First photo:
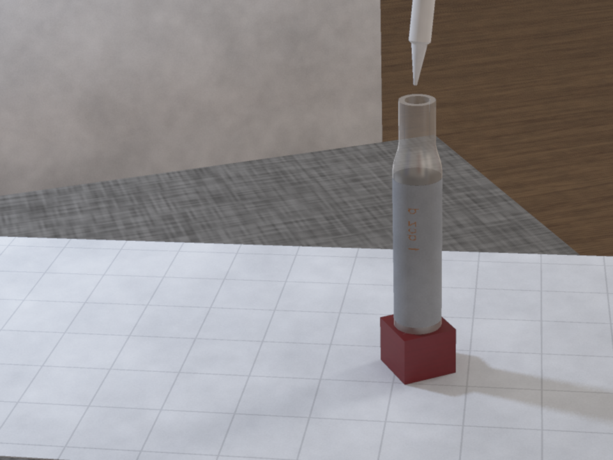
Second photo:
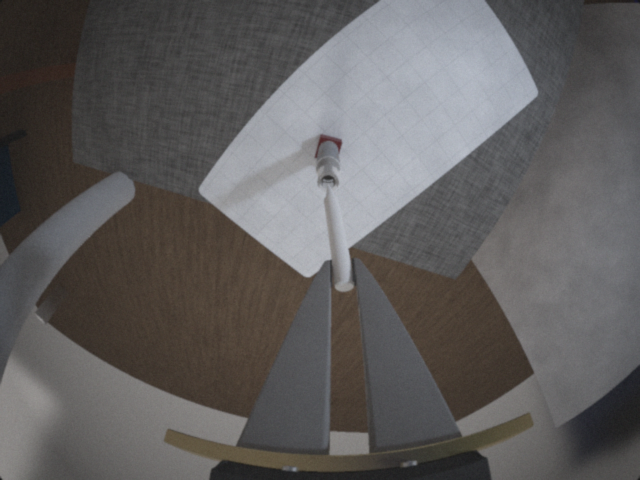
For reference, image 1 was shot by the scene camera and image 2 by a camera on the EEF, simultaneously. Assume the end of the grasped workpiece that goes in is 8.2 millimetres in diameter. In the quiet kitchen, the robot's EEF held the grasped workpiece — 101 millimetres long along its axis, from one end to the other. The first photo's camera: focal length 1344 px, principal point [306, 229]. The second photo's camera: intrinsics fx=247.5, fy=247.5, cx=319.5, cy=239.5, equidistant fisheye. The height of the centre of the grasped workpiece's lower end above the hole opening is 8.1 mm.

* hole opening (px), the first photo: [417, 99]
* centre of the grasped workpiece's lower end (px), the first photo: [415, 85]
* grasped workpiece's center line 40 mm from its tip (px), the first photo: [423, 5]
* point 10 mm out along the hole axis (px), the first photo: [417, 81]
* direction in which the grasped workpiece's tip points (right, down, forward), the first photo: [-0.09, 0.98, 0.19]
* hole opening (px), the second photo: [328, 182]
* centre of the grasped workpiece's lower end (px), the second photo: [328, 184]
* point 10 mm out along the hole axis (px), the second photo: [328, 186]
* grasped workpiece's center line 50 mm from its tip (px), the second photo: [335, 224]
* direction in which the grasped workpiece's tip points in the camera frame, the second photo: [-0.07, -0.72, 0.69]
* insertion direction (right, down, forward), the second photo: [0.03, -0.55, 0.83]
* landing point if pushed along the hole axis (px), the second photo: [328, 181]
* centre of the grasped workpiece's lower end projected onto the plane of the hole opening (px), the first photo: [415, 100]

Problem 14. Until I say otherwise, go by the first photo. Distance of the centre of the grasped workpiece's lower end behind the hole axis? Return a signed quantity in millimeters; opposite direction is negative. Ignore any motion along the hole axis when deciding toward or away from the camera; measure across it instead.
-1

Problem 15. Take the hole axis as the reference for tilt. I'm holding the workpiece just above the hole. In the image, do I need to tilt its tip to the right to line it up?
Yes

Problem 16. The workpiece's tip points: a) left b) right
a

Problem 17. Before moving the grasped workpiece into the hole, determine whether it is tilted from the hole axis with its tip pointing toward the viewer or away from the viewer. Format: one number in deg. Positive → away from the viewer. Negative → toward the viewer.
-13

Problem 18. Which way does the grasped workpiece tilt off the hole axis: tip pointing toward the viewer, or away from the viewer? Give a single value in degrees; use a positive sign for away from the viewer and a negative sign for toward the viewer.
-13
